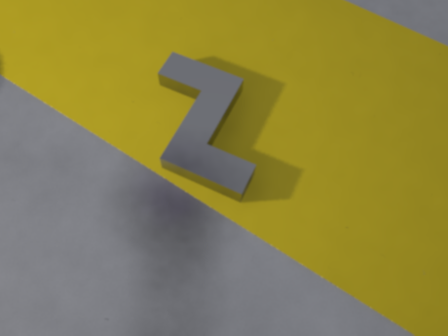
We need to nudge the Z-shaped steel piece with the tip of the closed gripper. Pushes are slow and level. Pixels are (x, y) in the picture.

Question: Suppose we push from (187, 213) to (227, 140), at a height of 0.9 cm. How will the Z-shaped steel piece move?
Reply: It slides, and turns counterclockwise by about 20° (seen from above).
